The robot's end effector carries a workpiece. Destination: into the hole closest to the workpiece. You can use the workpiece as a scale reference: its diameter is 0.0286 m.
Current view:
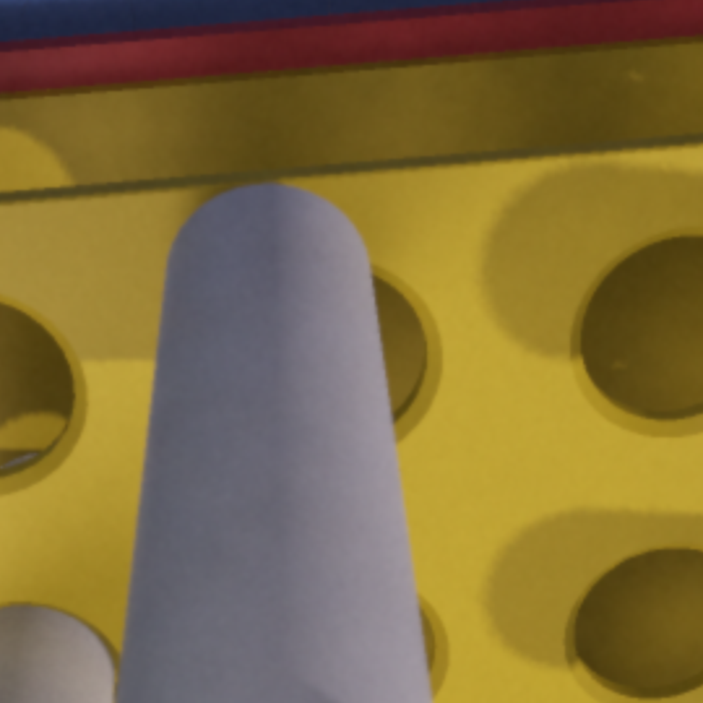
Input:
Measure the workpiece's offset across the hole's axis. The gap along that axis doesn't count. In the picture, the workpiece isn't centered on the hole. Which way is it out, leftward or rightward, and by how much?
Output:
Leftward, 6.5 mm

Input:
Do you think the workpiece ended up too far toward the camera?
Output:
Yes

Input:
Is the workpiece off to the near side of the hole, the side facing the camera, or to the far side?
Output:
near

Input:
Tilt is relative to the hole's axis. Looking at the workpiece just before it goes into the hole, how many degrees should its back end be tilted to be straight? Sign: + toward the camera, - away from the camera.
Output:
+4.3°

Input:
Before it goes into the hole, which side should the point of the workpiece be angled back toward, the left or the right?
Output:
It should be angled back toward the left.
